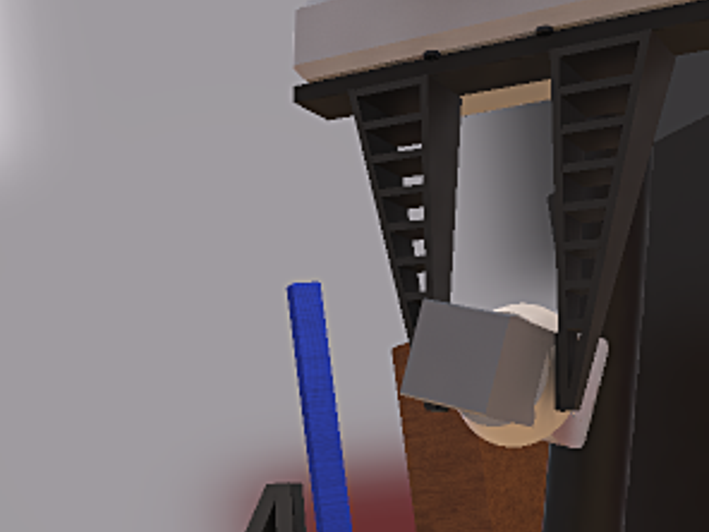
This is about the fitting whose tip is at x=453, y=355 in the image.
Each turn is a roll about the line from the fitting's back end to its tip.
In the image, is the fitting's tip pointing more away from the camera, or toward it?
toward

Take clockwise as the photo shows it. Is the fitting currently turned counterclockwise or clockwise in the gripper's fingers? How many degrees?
clockwise, 14 degrees
